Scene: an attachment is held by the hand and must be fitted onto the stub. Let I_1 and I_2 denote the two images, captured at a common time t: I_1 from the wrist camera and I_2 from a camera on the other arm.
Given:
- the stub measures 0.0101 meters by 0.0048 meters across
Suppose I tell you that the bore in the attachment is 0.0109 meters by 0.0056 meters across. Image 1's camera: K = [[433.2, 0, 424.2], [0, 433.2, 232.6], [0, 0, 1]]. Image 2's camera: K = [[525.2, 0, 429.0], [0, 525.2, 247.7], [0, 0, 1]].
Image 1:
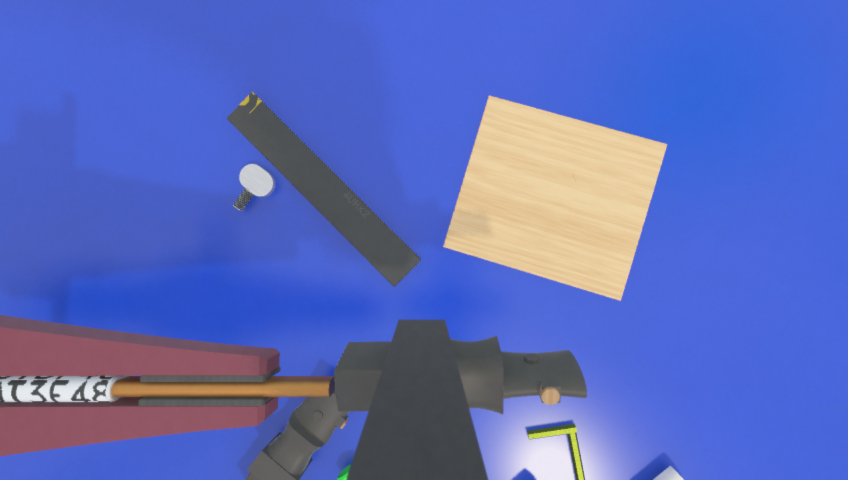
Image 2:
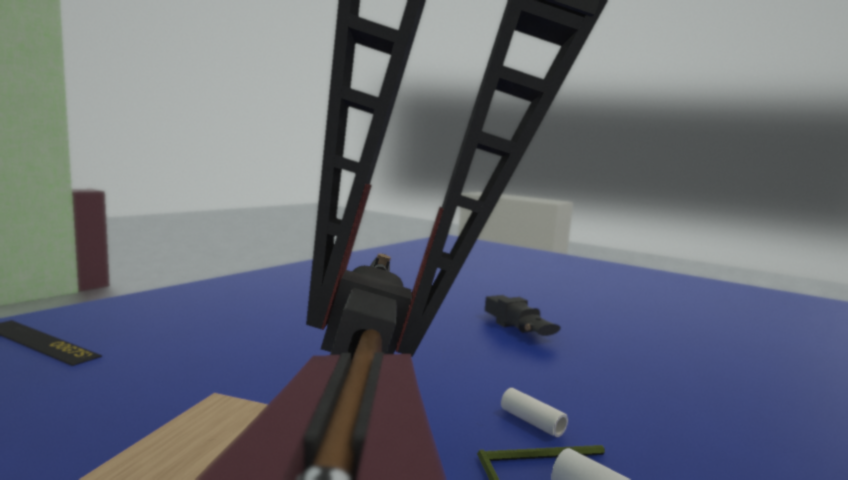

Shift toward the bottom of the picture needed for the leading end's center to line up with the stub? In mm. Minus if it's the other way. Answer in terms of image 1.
3.3
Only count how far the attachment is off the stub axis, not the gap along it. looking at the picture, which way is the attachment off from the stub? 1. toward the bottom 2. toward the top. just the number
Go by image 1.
2
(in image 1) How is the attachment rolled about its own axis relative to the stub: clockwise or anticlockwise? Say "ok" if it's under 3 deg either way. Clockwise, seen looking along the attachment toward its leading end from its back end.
Anticlockwise
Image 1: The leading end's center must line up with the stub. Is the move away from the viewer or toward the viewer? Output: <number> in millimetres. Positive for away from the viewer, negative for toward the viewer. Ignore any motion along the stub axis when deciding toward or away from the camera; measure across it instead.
-0.2
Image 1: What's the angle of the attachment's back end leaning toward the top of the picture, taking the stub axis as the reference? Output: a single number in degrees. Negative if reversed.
0.5
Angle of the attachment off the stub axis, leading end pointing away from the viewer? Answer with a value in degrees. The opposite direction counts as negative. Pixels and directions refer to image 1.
3.6
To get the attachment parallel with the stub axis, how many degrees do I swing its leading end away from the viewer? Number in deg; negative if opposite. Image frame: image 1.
-3.6
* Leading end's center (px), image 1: (343, 374)
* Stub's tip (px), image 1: (332, 386)
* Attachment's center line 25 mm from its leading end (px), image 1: (425, 373)
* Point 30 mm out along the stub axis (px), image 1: (431, 386)
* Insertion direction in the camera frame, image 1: [-1.00, 0.00, 0.00]
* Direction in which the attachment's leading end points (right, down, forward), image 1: [-1.00, 0.03, 0.06]
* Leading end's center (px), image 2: (359, 349)
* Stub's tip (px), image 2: (371, 349)
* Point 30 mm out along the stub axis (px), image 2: (380, 318)
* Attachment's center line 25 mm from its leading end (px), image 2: (367, 318)
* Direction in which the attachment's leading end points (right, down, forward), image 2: [0.04, 0.18, -0.98]
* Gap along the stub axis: 3.0 mm
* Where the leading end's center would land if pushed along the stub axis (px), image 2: (358, 353)
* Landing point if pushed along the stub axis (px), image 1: (333, 374)
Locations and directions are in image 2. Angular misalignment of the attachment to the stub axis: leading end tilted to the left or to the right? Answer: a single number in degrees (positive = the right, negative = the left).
2.3
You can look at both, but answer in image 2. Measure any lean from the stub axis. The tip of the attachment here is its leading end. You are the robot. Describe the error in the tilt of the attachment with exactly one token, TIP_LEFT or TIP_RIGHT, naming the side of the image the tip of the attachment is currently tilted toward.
TIP_RIGHT
